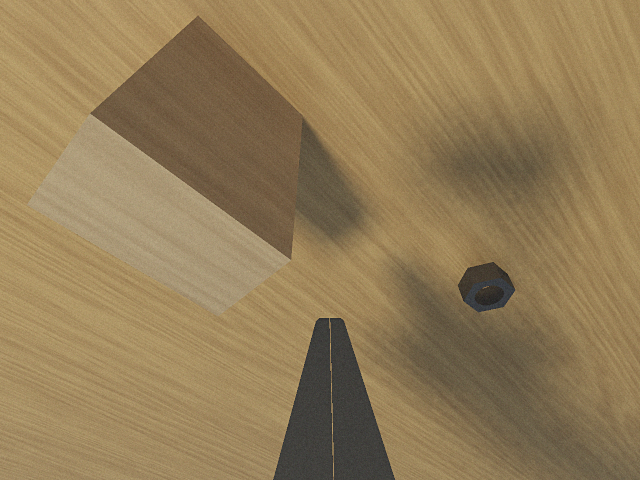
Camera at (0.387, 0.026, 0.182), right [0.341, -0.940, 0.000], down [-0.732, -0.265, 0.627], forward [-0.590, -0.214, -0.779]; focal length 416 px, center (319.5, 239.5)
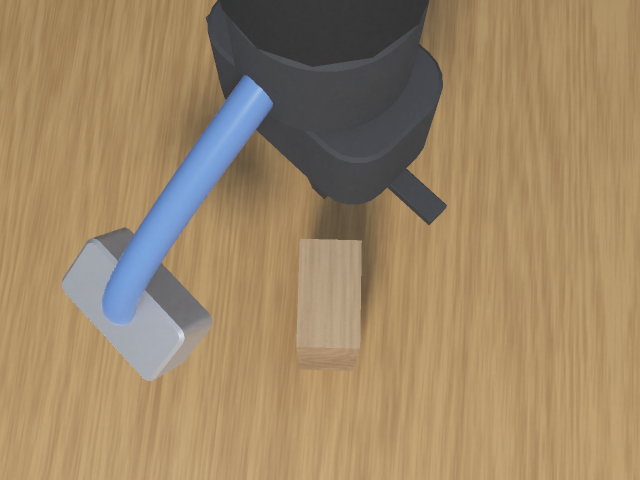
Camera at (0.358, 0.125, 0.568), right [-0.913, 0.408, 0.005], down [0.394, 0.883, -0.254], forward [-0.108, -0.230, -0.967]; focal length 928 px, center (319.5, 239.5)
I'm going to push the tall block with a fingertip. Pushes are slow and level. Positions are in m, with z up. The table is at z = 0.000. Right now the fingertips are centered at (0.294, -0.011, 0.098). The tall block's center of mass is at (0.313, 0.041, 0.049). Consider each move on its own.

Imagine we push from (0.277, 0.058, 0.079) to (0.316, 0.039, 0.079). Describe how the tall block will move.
It starts to tip over.

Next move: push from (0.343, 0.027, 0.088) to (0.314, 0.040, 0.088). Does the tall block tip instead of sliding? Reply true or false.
true

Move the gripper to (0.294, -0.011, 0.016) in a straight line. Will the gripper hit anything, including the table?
No

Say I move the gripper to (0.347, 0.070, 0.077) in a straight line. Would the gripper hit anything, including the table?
Yes.
